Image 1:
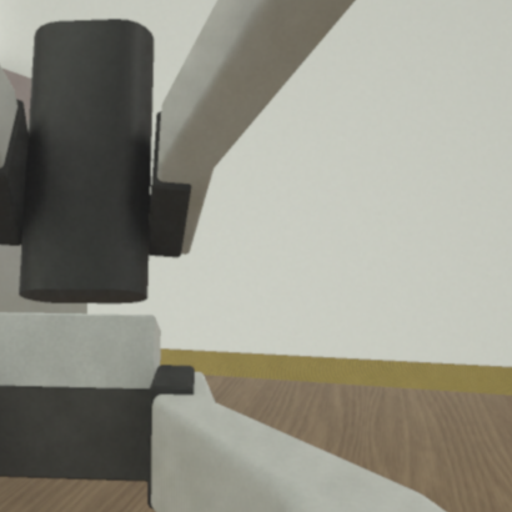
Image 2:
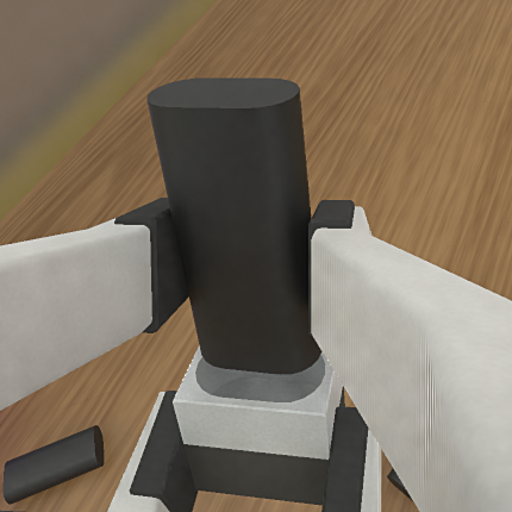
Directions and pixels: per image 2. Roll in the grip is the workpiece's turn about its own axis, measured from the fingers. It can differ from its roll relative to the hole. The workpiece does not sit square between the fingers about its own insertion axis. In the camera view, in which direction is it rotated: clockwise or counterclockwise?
Clockwise
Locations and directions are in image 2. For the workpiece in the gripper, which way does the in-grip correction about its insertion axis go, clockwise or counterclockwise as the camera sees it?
counterclockwise
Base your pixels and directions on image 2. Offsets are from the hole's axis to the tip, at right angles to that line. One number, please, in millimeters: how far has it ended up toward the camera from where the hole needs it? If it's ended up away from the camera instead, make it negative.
-1.3 mm
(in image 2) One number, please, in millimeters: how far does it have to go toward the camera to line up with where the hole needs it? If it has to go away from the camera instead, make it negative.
+1.3 mm
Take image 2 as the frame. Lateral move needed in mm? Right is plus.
-1.1 mm
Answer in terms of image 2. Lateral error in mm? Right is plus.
1.1 mm
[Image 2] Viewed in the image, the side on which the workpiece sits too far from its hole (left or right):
Right
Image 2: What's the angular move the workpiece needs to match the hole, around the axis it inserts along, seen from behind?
2 degrees counterclockwise
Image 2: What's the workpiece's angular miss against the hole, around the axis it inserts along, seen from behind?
2 degrees clockwise
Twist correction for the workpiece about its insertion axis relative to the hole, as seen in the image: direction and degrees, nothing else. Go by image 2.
counterclockwise 2°
